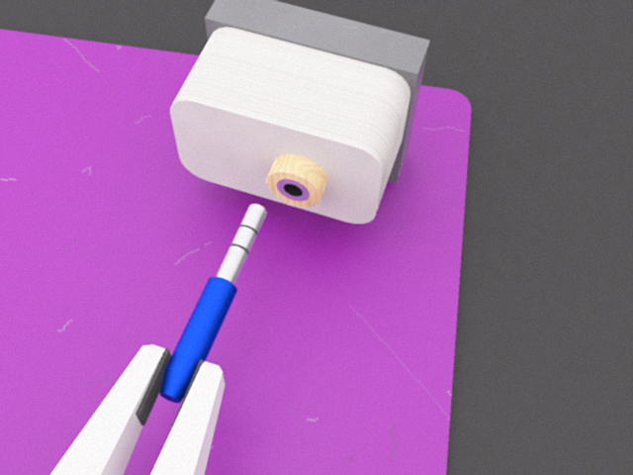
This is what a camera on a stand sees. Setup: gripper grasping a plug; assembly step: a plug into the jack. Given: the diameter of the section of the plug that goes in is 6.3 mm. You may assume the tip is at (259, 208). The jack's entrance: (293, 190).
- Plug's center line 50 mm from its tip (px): (196, 341)
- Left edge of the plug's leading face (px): (252, 205)
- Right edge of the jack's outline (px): (302, 194)
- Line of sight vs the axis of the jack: 58°
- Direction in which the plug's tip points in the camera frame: [0.34, -0.81, 0.47]
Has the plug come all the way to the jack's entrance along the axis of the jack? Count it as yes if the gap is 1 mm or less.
No
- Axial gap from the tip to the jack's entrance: 11.9 mm
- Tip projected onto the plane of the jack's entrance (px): (271, 180)
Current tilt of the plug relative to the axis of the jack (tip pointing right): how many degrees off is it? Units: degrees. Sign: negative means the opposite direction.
1
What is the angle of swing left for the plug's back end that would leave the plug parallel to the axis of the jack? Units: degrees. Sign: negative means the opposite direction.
-1
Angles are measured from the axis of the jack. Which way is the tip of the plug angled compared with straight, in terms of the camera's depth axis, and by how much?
Toward the camera, 2°
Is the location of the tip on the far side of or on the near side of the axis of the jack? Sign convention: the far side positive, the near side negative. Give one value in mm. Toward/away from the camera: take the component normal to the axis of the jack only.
-0.3
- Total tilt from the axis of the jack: 2°
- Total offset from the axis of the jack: 8.0 mm
